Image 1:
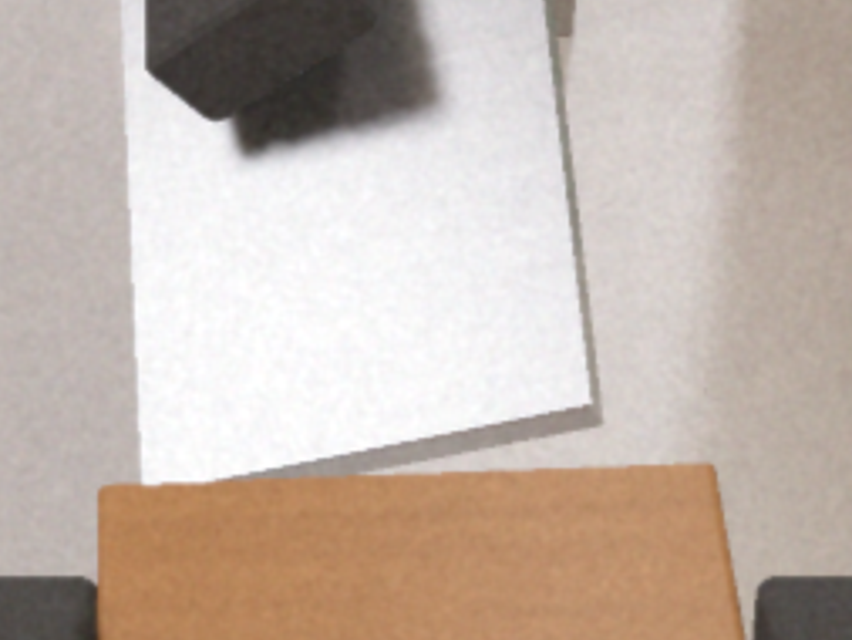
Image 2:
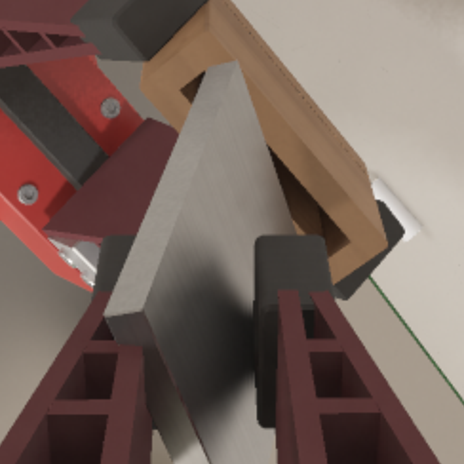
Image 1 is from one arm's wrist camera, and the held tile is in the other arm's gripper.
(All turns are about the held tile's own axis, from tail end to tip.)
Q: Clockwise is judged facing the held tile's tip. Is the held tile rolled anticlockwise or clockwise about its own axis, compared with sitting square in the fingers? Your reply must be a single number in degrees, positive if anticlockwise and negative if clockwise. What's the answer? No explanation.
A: -19
